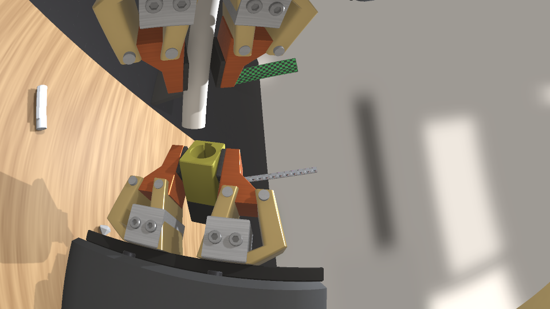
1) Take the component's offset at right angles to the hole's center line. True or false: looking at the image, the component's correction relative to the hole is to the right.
True
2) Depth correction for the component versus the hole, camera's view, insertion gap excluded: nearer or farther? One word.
nearer
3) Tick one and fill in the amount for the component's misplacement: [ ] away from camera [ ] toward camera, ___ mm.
Away from camera, 8 mm
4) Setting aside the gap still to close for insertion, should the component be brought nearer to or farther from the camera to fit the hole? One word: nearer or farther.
nearer
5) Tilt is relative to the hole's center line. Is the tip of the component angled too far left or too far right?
Too far left
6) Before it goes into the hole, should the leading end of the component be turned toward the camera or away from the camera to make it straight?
away
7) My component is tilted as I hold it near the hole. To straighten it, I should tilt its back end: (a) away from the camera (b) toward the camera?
b
